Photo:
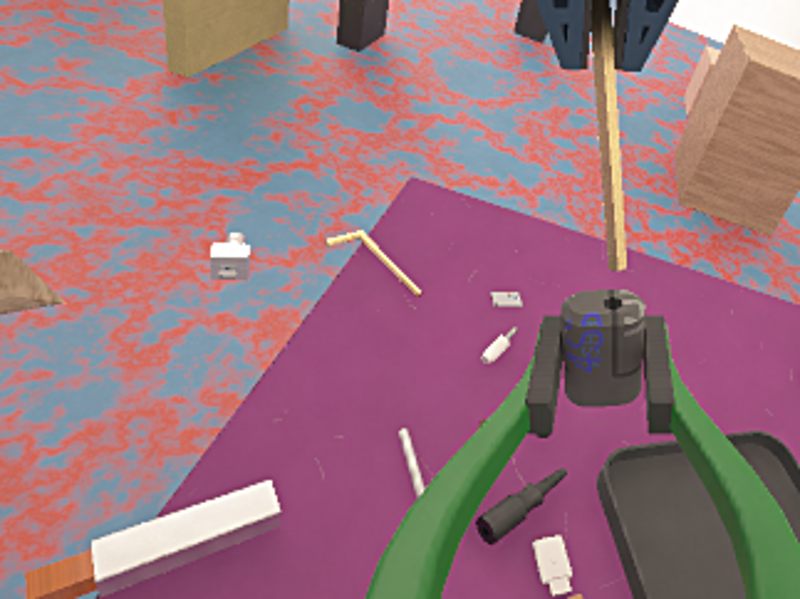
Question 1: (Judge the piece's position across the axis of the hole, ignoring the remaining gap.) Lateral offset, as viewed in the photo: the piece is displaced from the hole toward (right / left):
Right

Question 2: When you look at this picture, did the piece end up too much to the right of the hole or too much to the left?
right

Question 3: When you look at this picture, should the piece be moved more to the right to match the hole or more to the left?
left

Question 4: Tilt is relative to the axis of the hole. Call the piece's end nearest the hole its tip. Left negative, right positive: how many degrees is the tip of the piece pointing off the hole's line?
4°

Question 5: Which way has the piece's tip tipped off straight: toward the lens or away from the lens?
Toward the lens, by 11°.

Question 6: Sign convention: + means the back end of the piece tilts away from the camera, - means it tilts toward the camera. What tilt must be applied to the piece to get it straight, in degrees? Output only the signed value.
-11
